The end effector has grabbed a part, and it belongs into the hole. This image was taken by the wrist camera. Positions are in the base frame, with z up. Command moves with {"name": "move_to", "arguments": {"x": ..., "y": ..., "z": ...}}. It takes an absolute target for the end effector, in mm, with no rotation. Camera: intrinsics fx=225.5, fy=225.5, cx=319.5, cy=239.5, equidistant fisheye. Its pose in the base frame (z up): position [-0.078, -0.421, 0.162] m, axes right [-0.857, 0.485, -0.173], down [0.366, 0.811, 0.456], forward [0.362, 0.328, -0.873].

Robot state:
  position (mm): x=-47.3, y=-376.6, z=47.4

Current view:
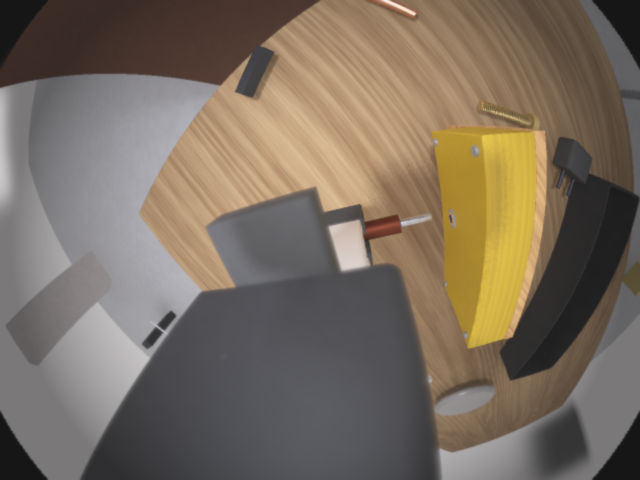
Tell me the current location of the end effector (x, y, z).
x=-47.3, y=-376.6, z=47.4
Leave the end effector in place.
{"name": "move_to", "arguments": {"x": -47.3, "y": -376.6, "z": 47.4}}
